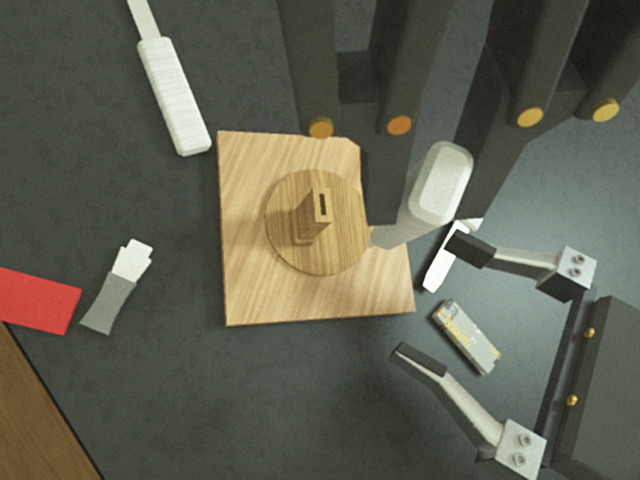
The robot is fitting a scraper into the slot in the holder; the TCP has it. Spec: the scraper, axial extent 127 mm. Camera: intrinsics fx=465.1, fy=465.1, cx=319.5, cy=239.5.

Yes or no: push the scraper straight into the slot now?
No. Swing the scraper's back end 16 degrees right and 10 degrees up in the image, pivoting on its tip. Roll it 27 degrees counterclockwise, as seen from its back end. Shift the scraper 24.5 mm left and 16.5 mm up in the image. Then slide it straight in.
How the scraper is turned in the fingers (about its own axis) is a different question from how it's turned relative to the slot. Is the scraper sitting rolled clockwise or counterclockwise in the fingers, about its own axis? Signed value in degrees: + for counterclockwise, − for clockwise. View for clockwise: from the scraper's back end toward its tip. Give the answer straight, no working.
-27
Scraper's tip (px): (370, 239)
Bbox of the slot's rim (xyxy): [318, 193, 326, 215]
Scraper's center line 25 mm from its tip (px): (378, 233)
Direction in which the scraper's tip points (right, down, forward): [-0.02, 0.10, 0.99]
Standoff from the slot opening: 2.0 mm
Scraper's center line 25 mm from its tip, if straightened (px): (393, 225)
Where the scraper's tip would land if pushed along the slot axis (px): (369, 240)
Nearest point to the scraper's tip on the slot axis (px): (324, 203)
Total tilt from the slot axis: 19 degrees
